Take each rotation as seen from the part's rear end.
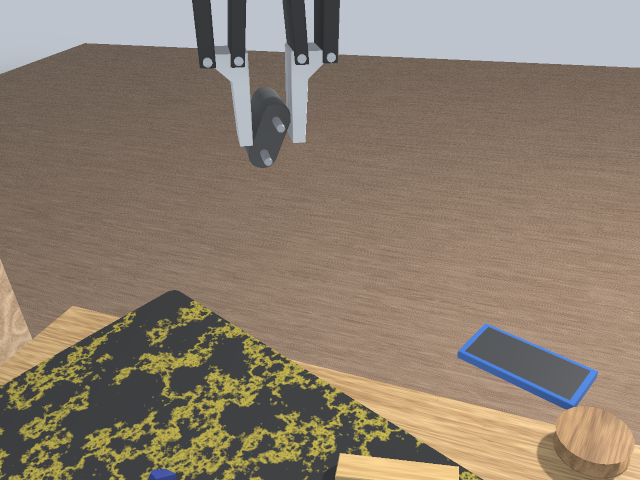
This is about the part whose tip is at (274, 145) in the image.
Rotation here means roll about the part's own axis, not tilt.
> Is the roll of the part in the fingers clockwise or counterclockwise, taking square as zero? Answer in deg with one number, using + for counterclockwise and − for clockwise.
22
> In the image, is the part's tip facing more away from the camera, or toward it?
toward
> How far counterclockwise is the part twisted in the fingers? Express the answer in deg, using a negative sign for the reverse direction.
22
